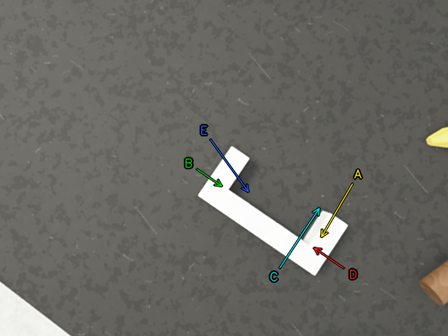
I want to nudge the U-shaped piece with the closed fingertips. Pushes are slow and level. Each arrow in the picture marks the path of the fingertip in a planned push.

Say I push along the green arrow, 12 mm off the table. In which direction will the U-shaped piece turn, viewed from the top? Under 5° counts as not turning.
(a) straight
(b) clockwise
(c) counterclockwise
a
